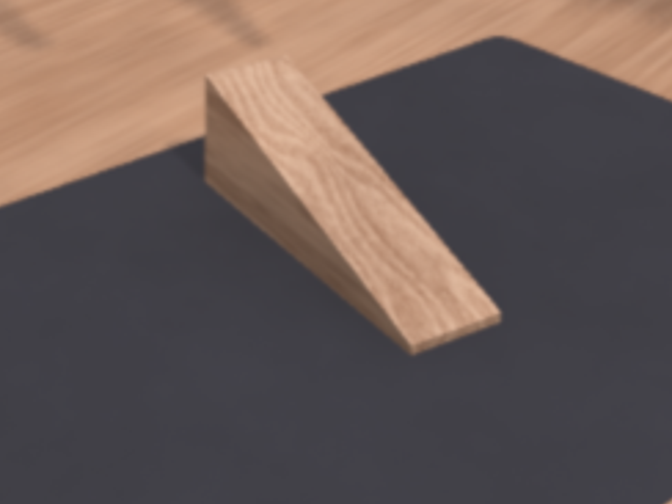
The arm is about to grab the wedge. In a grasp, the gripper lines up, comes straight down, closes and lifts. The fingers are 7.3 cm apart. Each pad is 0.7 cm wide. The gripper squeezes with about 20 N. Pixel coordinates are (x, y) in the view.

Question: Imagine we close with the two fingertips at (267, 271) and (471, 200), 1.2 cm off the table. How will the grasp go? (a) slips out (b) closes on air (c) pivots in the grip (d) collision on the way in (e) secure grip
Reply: e
